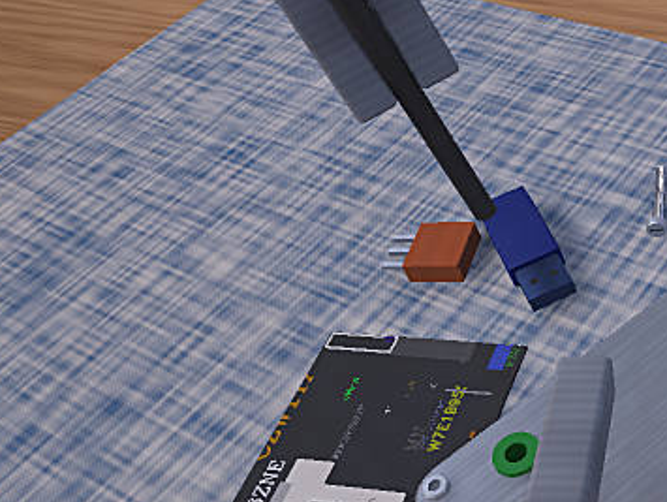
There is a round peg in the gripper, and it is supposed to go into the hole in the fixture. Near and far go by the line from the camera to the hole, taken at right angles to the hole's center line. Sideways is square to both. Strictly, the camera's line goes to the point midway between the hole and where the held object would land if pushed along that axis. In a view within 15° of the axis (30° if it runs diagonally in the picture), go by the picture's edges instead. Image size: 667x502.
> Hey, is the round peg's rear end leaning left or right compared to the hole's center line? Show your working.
Leading end at (486, 213)
30 mm back along its center line: (408, 92)
If it were straight, that would be at (428, 80)
The difference has a component of 23.2 px left
At about 6.39 px/mm, that's 23.2 / 6.39 = 3.6 mm
Its rear end leans asin(3.6 / 30) = 7° that way, so its leading end points right
Answer: Left
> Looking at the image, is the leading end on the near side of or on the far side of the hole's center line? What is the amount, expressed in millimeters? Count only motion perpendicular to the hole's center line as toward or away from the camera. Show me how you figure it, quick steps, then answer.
Leading end at (486, 213), hole at (515, 452)
Gap along the axis ≈ 42.8 mm
Pushed straight in, it lands at (549, 357)
Its miss has a component of 70.4 px to the far side
Scale that way ≈ 3.75 px/mm
Offset = 70.4 / 3.75 = 18.8 mm
Answer: Far side, 18.8 mm
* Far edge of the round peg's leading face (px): (482, 206)
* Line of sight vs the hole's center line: 38°
